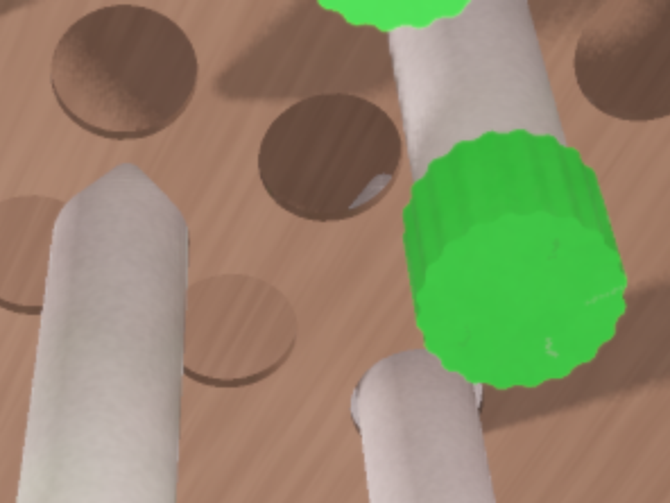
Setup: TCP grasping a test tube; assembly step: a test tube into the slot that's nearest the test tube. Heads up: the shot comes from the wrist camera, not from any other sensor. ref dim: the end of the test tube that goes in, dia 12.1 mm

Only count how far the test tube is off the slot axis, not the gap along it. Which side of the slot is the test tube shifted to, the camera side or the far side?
The far side, 5.0 mm.
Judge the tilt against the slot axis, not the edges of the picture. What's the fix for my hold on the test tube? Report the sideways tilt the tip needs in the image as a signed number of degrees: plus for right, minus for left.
-2.7°
